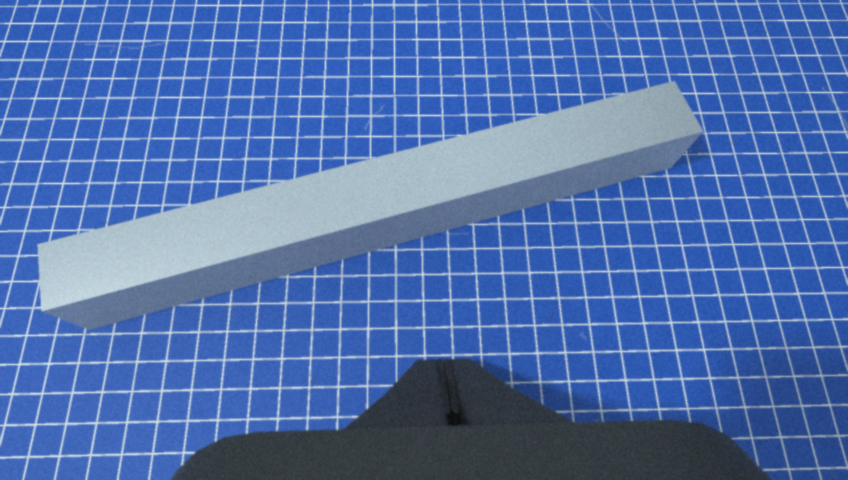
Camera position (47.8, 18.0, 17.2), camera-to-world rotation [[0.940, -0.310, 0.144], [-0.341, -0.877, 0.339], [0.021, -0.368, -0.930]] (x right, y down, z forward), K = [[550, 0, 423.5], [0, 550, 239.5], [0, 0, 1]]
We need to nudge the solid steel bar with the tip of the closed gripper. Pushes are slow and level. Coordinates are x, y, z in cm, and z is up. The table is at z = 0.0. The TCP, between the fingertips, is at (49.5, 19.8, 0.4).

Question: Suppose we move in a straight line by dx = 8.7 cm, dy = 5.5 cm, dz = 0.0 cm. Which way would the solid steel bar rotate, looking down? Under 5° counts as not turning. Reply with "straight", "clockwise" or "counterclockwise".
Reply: counterclockwise
